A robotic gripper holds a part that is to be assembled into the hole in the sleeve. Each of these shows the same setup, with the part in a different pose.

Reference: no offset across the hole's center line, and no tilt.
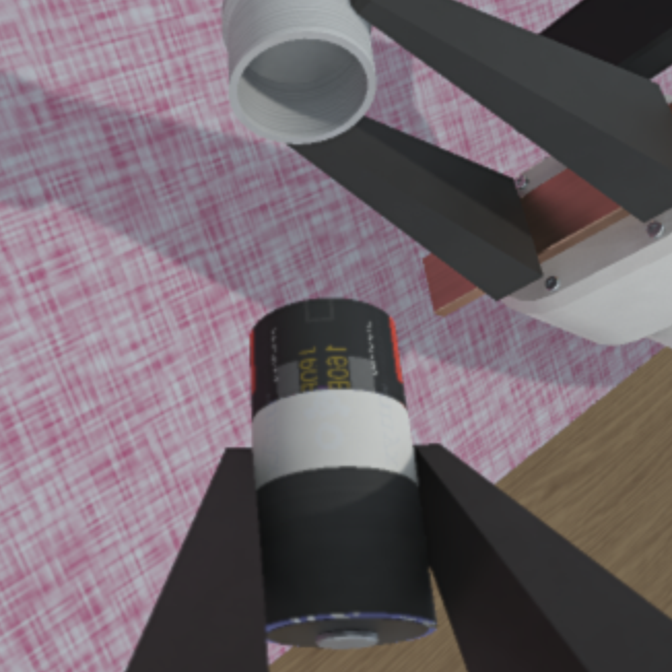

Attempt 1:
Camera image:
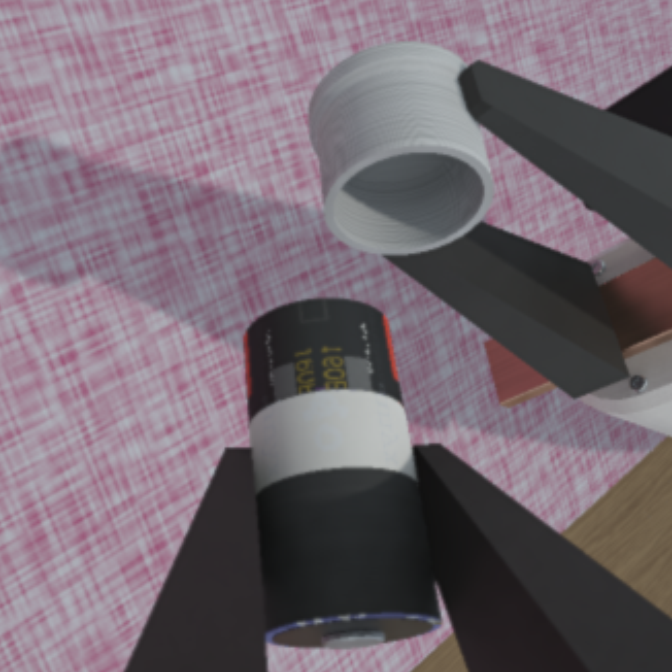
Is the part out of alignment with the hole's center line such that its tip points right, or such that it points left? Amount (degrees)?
2 degrees left

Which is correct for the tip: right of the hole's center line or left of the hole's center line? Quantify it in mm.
19.6 mm left

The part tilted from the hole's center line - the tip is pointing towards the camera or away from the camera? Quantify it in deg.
2 degrees towards
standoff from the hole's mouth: 26.5 mm

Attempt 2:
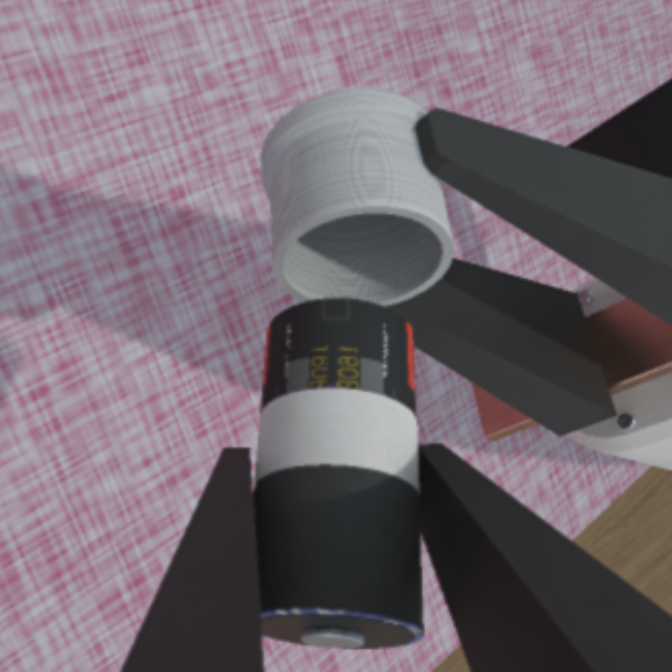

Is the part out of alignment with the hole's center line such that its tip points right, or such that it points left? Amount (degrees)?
6 degrees right

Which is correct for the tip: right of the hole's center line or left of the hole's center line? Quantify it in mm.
5.5 mm left

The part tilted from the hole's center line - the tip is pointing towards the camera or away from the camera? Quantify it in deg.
2 degrees away
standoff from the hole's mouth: 12.0 mm

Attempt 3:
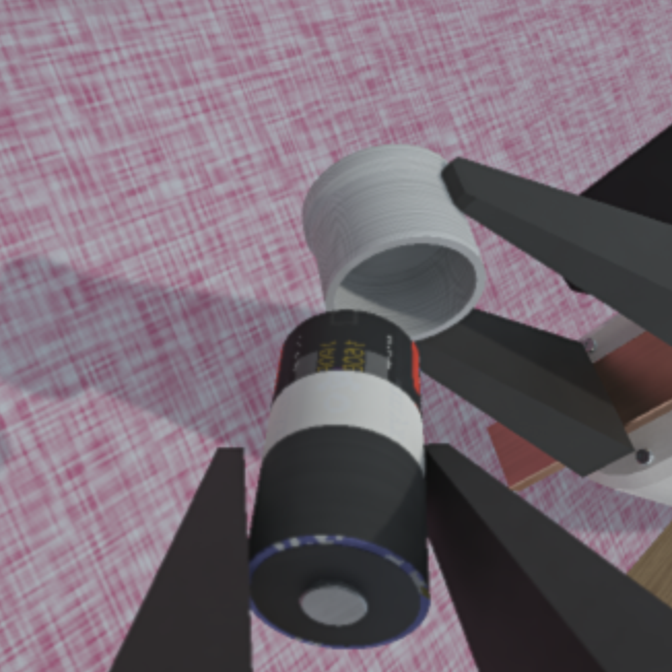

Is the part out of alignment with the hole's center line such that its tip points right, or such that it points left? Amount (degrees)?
9 degrees right

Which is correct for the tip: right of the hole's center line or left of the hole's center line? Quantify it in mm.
13.6 mm left

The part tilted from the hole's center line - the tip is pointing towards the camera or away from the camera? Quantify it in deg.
16 degrees away
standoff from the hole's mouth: 15.8 mm

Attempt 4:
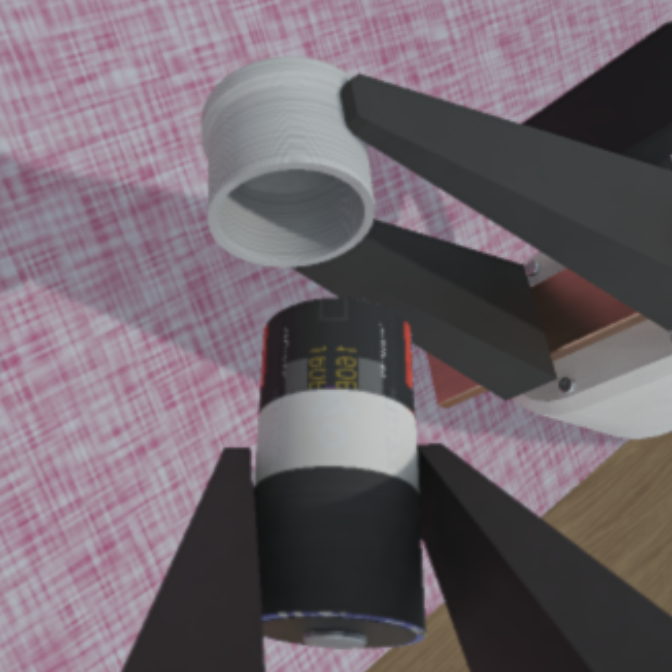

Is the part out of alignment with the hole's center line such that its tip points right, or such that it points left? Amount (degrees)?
5 degrees right

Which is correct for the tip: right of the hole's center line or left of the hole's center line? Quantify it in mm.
6.7 mm right
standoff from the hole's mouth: 25.4 mm

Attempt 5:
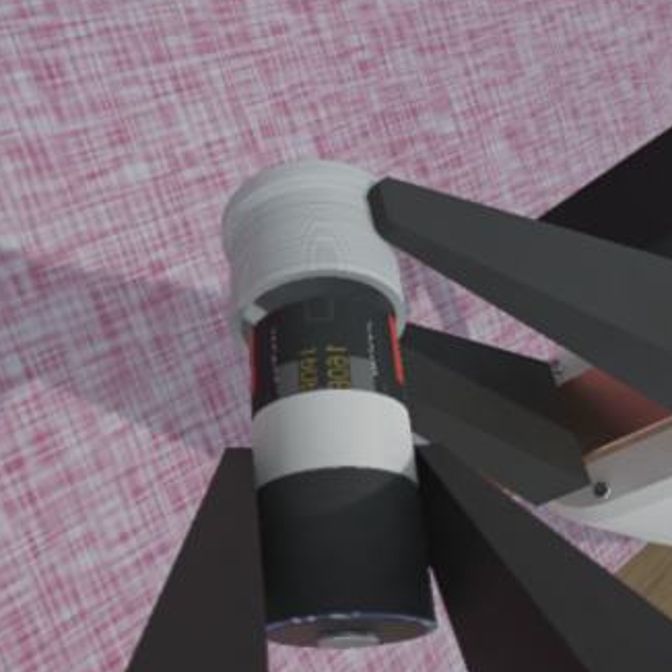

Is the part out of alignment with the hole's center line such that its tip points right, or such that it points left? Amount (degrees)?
1 degree right

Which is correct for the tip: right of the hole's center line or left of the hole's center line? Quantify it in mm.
0.6 mm right

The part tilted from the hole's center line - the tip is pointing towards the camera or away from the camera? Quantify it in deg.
6 degrees towards
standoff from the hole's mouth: 4.0 mm

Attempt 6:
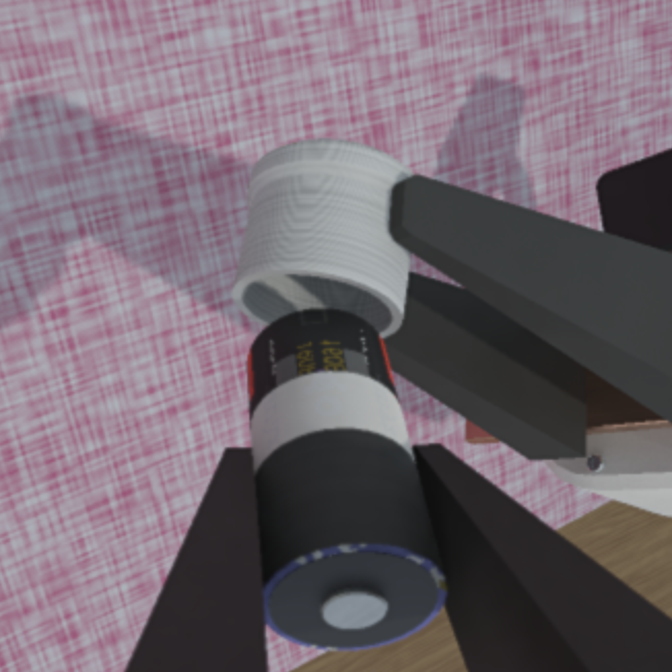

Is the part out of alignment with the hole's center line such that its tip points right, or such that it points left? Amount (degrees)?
12 degrees left

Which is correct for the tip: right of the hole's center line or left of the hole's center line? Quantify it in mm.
1.6 mm right

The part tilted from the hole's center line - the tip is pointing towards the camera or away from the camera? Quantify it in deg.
30 degrees away
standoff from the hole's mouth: 9.1 mm

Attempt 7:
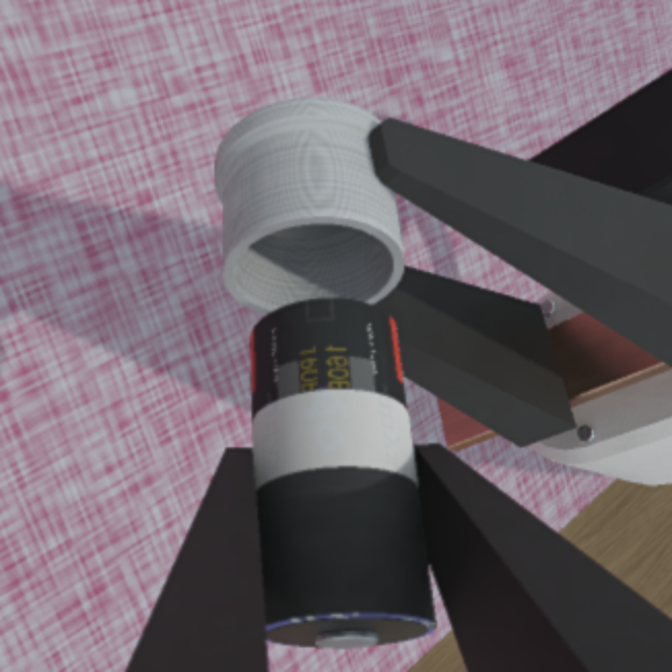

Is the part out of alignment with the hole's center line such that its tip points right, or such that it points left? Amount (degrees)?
0 degrees

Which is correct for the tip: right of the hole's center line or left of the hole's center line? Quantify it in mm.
0.8 mm right

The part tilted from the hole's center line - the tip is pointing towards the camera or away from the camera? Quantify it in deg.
0 degrees
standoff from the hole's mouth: 9.6 mm
